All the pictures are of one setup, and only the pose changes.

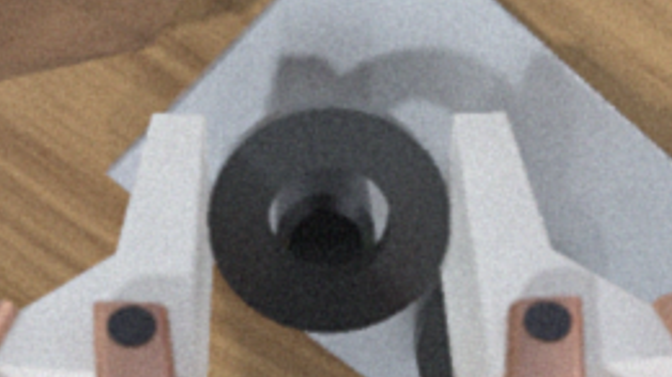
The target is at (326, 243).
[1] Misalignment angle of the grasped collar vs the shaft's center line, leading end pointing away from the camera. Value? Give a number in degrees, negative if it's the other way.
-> +7
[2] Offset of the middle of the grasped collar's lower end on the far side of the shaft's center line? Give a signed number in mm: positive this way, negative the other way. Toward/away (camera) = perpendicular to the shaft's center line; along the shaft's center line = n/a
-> -6.9
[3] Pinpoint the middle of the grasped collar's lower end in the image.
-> (328, 211)

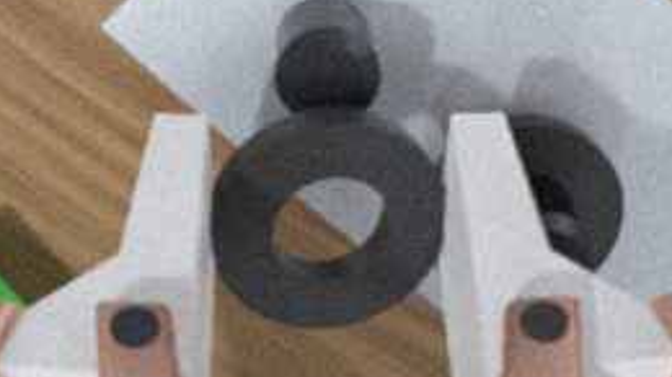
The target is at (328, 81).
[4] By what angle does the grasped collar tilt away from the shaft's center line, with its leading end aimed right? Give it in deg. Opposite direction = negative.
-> -10
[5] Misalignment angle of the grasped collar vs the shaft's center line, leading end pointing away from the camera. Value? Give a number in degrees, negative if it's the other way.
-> -6
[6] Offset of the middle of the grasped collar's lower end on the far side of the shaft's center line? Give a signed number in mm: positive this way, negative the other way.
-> +14.7
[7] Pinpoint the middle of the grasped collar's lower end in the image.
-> (324, 211)

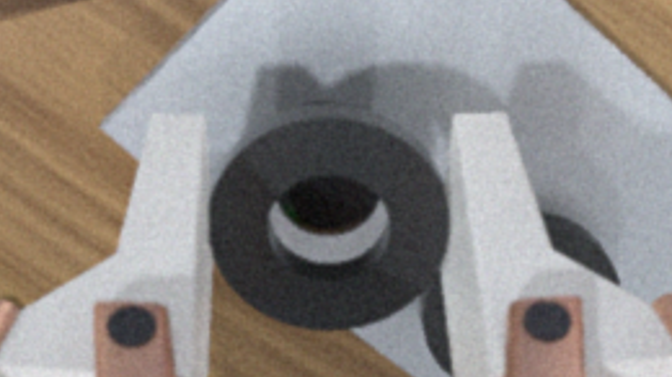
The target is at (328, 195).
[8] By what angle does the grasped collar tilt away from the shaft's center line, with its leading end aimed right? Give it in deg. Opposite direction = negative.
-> +2
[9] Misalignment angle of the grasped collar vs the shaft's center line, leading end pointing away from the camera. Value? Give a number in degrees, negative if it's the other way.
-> 0
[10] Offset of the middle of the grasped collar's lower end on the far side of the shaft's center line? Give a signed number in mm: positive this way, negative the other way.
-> +1.7
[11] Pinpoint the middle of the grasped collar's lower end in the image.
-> (328, 211)

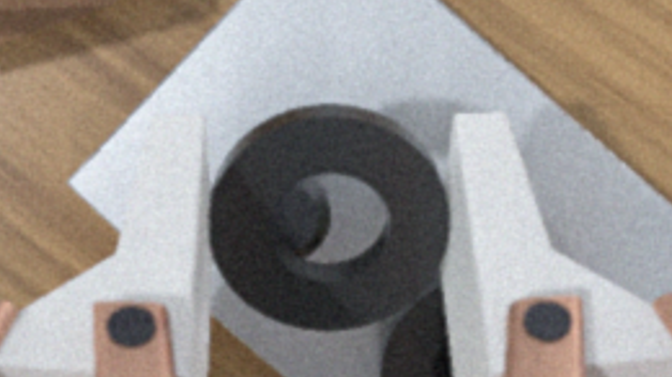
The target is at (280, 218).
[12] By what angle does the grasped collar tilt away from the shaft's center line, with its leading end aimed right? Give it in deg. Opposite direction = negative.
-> 0
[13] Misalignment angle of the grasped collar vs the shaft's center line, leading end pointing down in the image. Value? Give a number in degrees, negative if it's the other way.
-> -15
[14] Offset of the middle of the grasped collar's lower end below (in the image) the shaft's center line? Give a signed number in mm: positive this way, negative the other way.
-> -1.7
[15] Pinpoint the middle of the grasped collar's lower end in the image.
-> (328, 211)

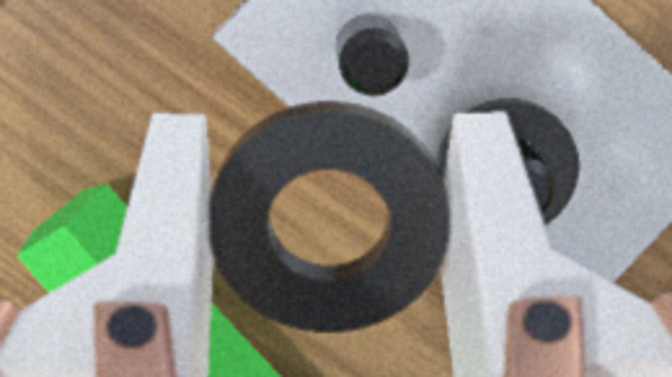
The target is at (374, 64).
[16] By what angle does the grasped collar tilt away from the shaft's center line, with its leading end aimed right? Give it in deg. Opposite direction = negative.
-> +2
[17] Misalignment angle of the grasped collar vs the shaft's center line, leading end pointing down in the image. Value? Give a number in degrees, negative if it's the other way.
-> -2
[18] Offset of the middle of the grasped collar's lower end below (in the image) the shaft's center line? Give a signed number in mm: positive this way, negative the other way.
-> +2.5
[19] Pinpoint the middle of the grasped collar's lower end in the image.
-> (328, 211)

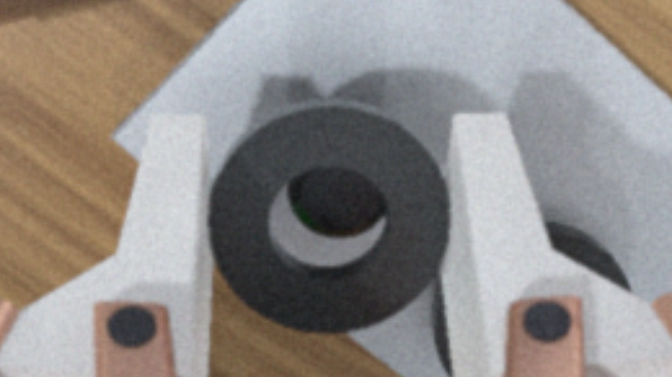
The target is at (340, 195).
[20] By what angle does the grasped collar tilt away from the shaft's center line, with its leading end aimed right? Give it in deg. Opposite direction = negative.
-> -2
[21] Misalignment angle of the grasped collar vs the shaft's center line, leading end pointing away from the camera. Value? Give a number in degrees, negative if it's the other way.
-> +4
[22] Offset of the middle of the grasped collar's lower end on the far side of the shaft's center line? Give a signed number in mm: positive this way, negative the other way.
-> +1.4
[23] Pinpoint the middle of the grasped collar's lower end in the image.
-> (327, 211)

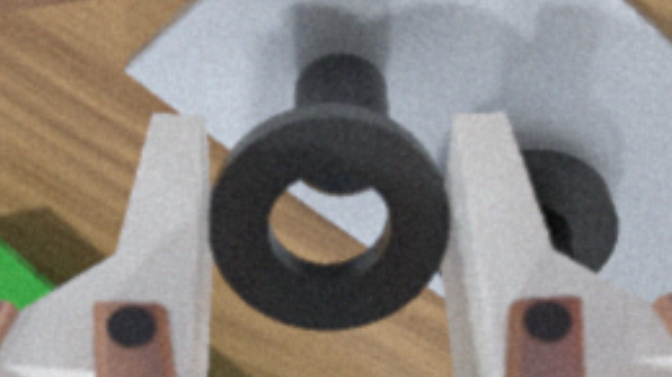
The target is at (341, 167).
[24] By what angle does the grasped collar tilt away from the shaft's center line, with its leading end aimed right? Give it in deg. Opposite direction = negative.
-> -2
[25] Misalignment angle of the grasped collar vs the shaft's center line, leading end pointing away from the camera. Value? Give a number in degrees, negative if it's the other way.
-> +16
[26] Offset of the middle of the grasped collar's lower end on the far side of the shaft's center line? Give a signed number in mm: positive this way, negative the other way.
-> -0.1
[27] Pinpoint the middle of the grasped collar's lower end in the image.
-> (328, 211)

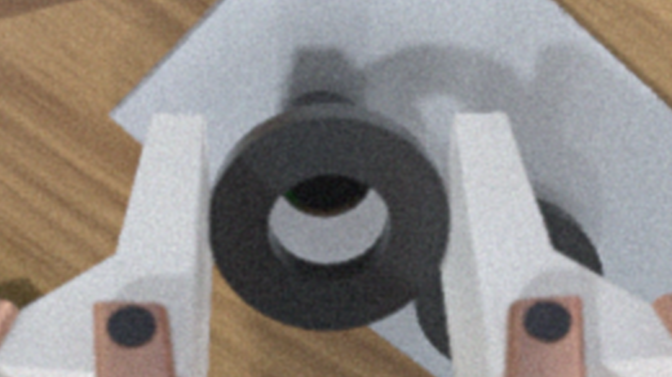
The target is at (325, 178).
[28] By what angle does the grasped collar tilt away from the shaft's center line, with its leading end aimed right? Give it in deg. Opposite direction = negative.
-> 0
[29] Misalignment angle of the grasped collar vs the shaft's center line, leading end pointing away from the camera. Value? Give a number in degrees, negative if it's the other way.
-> 0
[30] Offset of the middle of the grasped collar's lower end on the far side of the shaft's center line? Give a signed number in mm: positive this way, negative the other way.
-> 0.0
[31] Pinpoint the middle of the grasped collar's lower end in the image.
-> (328, 211)
